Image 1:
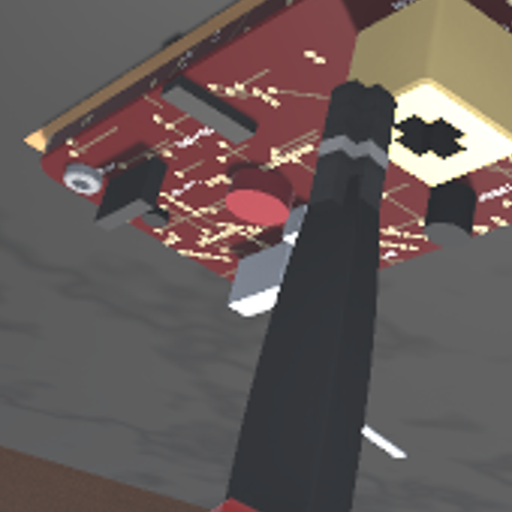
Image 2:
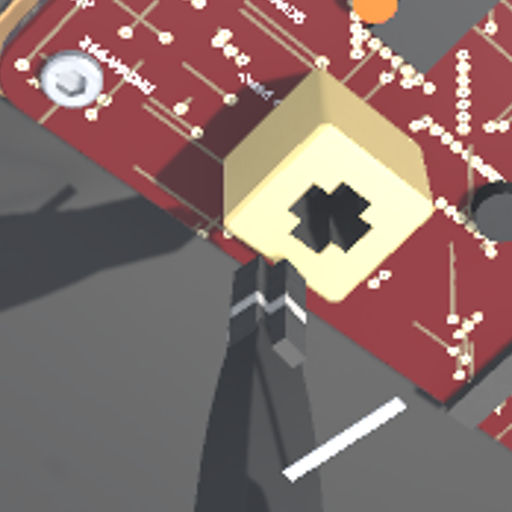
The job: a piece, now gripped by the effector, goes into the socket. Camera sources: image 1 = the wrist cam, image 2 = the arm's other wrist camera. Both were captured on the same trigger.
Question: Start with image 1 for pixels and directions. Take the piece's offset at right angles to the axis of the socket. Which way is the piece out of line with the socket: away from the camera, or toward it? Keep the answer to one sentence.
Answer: It is out of line toward the camera.

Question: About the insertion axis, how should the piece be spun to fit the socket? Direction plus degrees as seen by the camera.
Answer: CCW 10.4°

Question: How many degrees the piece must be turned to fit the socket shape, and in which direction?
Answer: 10.4° counterclockwise

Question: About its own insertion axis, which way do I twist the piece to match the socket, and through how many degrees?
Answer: Counterclockwise, through 10.4 degrees.

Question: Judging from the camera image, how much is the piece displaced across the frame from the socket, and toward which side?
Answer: 6.4 mm toward the left

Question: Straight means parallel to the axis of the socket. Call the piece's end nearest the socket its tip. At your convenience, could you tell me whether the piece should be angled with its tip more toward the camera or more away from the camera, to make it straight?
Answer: Toward

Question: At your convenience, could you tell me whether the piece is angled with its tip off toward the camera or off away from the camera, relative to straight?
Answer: Away

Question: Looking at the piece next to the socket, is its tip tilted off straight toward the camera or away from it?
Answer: Its tip is tilted off away from the camera.
